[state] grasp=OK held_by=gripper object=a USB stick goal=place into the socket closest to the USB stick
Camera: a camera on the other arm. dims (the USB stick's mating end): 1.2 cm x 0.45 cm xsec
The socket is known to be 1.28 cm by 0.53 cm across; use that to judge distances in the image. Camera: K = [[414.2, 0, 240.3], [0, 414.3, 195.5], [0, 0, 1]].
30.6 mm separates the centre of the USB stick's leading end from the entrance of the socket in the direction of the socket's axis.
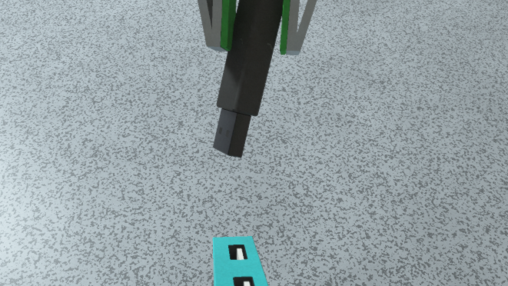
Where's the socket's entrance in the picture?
(237, 251)
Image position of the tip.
(226, 152)
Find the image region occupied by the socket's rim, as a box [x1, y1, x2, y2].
[227, 244, 248, 260]
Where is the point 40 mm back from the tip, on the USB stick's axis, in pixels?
(259, 8)
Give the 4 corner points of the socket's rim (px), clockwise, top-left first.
(227, 244), (244, 244), (248, 259), (230, 260)
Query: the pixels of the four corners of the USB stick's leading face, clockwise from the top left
(212, 147), (225, 150), (241, 158), (227, 155)
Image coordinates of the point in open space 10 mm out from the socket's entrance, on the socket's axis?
(237, 220)
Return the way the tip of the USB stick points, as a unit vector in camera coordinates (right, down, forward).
[-0.23, 0.95, 0.20]
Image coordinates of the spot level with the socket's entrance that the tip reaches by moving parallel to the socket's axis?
(227, 251)
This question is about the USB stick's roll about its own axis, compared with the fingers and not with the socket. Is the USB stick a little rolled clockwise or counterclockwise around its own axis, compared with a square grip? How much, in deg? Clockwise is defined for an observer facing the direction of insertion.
Counterclockwise, 30.4°
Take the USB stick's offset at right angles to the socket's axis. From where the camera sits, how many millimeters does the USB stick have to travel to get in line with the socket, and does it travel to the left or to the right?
3 mm, to the right
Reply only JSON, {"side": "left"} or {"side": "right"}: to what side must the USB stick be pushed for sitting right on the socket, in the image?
{"side": "right"}
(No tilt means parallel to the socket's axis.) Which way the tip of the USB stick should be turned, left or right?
It should be turned to the right.
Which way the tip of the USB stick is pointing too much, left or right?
It points too much to the left.
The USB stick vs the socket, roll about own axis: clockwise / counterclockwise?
Counterclockwise
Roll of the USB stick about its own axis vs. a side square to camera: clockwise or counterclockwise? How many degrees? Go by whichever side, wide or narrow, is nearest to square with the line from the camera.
Counterclockwise, 24.3°
